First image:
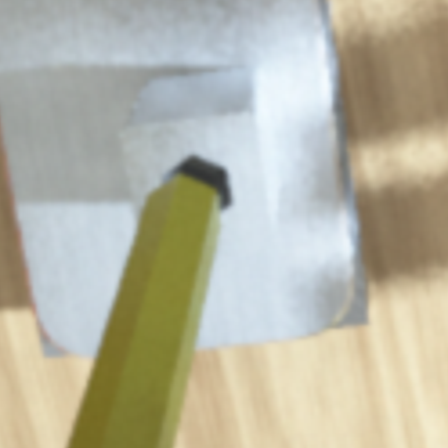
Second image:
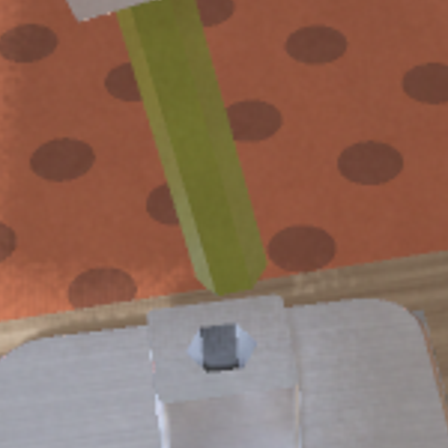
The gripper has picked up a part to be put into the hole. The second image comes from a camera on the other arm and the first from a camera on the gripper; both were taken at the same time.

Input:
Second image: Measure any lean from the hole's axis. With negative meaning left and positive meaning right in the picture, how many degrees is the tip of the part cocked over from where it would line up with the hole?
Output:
9°

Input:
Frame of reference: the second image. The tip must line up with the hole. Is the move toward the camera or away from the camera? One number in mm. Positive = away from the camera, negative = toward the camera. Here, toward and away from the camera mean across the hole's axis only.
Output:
-0.2

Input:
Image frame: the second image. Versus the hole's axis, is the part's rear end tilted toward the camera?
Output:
no

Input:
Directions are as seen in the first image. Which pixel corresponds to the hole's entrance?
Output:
[197, 190]

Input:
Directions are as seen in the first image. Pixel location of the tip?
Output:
[184, 209]

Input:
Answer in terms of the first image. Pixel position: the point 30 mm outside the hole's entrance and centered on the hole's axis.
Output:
[171, 287]

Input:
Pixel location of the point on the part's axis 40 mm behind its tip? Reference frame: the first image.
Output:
[124, 437]

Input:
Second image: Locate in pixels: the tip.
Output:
[232, 271]

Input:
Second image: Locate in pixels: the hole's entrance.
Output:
[221, 347]

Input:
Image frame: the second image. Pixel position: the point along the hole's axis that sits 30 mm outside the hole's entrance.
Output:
[207, 164]

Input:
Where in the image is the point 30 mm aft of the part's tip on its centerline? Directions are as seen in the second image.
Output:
[174, 73]

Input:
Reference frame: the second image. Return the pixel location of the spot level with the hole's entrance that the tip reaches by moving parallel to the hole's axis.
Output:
[237, 345]

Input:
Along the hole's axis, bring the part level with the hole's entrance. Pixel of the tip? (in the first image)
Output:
[194, 174]

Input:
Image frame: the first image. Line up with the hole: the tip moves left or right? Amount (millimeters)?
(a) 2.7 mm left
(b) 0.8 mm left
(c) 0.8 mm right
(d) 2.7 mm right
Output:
c

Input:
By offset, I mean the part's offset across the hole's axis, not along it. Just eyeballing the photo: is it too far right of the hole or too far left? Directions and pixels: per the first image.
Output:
It's too far left.
